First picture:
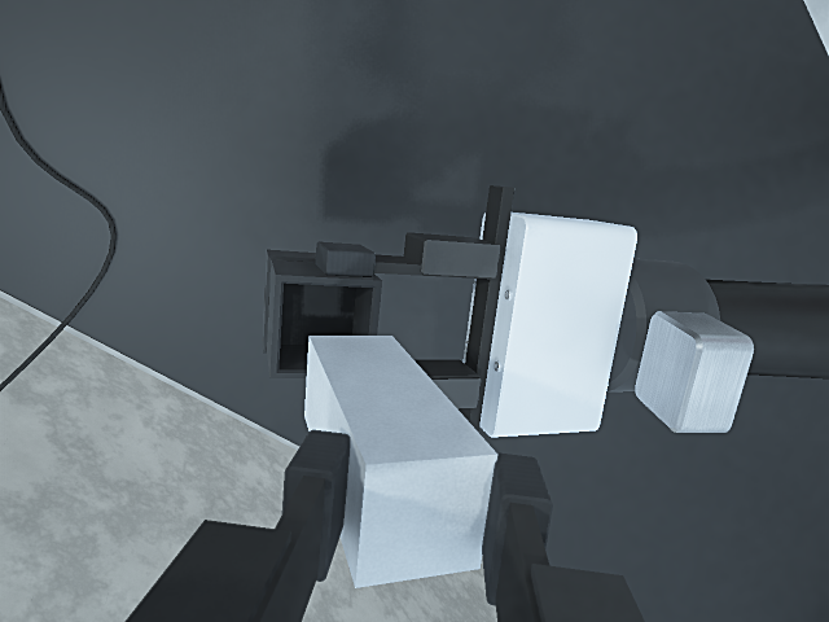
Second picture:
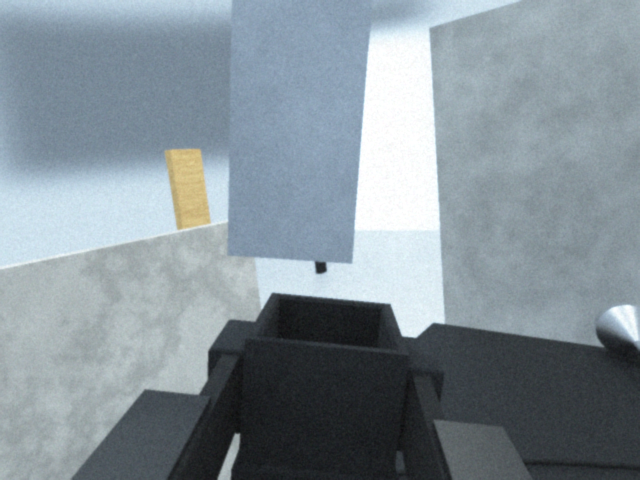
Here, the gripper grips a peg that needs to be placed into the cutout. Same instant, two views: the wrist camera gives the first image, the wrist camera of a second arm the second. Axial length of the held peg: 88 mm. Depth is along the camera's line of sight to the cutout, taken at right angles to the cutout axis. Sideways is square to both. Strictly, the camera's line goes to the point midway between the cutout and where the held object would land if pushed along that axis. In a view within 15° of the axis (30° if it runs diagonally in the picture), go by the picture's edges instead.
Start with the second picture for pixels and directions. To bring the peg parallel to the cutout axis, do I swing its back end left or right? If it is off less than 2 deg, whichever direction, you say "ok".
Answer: ok

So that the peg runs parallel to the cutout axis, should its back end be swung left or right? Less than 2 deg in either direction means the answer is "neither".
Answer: neither

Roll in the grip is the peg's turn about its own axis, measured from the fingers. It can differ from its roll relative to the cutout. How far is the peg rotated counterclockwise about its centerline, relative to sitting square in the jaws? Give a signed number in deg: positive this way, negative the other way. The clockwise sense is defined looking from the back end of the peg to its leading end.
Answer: 0

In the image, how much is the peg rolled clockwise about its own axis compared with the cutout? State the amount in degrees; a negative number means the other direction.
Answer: -1

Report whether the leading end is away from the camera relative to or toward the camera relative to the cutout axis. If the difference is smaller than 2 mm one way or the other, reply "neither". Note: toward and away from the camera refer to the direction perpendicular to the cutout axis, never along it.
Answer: toward

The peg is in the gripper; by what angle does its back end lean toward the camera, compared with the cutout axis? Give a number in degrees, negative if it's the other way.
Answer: +2
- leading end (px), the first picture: (348, 375)
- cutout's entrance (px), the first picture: (326, 329)
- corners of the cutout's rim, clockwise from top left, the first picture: (284, 283), (373, 288), (365, 371), (279, 370)
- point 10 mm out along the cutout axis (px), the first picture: (330, 336)
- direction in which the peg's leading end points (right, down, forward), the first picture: [-0.31, -0.27, 0.91]
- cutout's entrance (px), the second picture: (329, 318)
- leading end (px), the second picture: (295, 246)
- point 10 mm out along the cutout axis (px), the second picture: (331, 286)
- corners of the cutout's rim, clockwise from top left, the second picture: (279, 296), (381, 305), (394, 348), (260, 335)
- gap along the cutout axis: 22.5 mm
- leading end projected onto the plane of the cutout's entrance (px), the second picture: (290, 321)
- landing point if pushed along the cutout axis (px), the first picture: (339, 356)

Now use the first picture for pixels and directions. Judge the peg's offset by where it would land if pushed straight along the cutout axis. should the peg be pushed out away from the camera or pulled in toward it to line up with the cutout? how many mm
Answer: pulled in toward the camera, 12.8 mm

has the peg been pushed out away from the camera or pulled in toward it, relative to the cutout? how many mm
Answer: pushed out away from the camera, 12.8 mm

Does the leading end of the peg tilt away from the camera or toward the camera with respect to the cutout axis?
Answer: toward

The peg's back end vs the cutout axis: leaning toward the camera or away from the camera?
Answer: away
